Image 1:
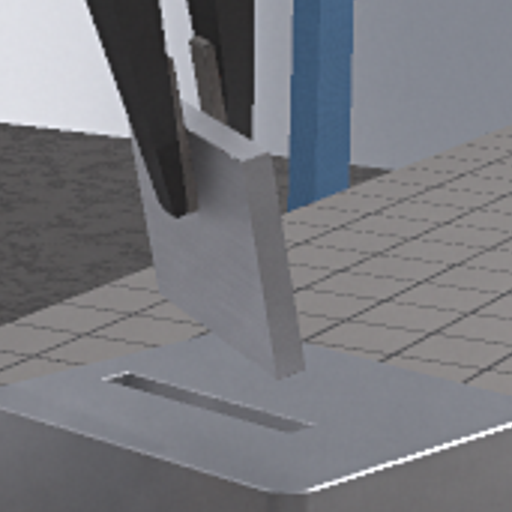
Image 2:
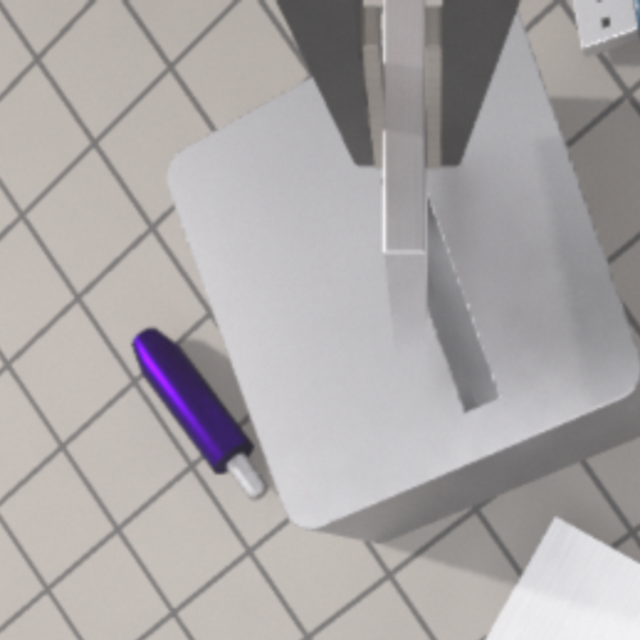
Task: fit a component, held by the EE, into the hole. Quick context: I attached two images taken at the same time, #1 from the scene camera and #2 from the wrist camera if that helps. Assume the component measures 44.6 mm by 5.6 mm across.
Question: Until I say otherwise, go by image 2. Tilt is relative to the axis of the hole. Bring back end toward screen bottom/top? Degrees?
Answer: Toward screen bottom, 7°
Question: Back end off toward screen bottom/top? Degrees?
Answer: Toward screen top, 7°
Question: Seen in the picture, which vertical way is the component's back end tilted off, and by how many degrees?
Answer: Up, 7°
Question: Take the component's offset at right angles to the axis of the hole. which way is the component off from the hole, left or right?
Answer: left
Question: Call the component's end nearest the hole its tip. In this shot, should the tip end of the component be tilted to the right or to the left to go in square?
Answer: It should be tilted to the right.
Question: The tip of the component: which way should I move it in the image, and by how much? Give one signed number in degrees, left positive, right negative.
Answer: -15°
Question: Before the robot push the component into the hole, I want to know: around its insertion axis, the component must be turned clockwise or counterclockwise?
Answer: Counterclockwise
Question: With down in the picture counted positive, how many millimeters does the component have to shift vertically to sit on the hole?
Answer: 5.9 mm
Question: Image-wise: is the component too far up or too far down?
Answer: Too far up
